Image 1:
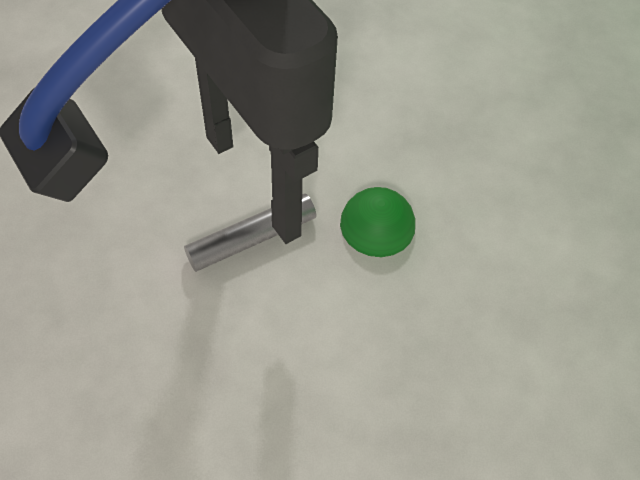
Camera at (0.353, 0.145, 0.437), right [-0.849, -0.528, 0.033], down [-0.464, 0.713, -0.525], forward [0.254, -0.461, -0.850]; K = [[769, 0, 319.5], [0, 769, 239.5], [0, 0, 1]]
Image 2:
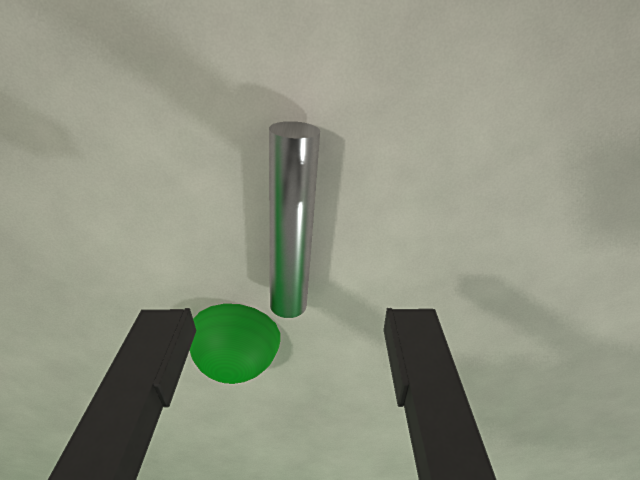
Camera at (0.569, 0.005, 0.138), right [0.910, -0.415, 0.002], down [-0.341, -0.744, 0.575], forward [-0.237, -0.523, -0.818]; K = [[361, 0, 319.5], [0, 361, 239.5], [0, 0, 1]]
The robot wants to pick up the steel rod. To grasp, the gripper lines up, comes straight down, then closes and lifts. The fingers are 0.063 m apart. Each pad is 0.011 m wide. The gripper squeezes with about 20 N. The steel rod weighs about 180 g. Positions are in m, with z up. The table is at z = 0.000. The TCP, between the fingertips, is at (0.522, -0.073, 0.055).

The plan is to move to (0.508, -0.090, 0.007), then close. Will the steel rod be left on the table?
No
